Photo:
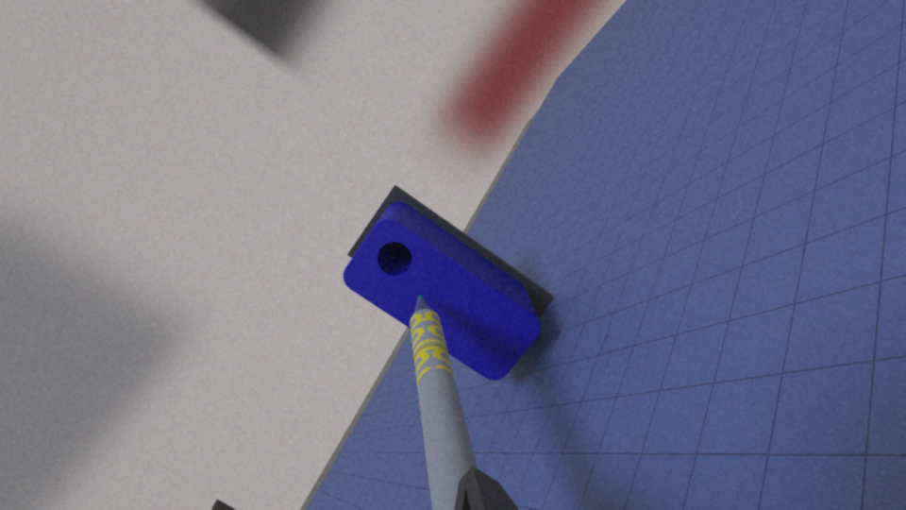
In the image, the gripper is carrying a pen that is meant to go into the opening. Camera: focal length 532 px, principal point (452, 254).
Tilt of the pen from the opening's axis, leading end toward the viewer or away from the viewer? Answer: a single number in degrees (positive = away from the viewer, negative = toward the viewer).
-1
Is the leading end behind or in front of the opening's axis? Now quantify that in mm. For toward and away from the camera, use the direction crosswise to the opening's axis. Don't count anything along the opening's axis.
Behind, 8.7 mm
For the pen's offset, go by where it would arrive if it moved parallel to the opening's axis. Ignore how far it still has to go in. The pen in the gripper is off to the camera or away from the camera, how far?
Away from the camera, 8.7 mm.
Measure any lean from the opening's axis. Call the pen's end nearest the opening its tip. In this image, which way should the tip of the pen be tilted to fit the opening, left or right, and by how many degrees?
Right, 8 degrees
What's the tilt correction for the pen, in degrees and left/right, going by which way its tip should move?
8° right
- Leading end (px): (420, 296)
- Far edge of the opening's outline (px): (390, 274)
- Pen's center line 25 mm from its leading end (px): (426, 328)
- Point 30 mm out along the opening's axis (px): (383, 285)
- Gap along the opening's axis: 3.8 mm
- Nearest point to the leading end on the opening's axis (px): (393, 261)
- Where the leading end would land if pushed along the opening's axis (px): (420, 292)
